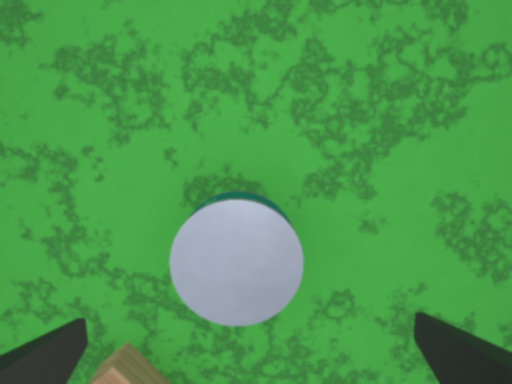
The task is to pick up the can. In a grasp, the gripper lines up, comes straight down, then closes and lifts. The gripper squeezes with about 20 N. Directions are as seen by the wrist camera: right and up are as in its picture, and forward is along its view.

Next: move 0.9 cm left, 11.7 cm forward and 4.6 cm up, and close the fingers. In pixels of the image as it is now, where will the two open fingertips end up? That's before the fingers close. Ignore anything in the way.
(164, 190) and (317, 189)

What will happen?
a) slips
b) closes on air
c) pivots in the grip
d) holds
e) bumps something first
a
